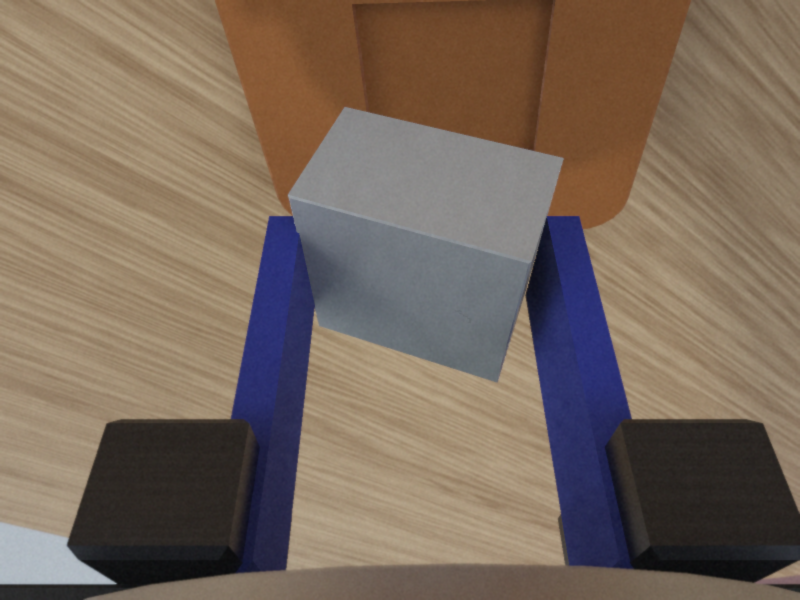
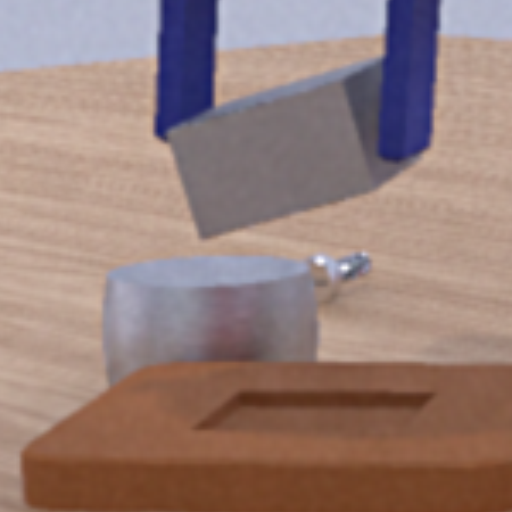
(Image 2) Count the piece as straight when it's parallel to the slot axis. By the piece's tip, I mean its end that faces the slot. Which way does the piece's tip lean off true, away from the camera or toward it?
Toward
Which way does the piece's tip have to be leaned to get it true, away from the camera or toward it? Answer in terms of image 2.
Away
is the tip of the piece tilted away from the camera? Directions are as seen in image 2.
no
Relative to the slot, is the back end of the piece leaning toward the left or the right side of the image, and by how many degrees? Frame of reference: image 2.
Toward the left side, 15 degrees
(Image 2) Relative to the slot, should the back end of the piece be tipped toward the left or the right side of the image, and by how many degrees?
Toward the right side, 15 degrees
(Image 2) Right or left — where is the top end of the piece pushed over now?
It is pushed over to the left.
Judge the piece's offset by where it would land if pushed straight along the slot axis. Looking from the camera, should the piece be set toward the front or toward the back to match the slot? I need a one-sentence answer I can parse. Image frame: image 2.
It should be set toward the front.
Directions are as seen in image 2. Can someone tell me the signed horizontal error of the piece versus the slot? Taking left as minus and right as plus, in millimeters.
+1 mm
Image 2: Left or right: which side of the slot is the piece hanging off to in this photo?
right
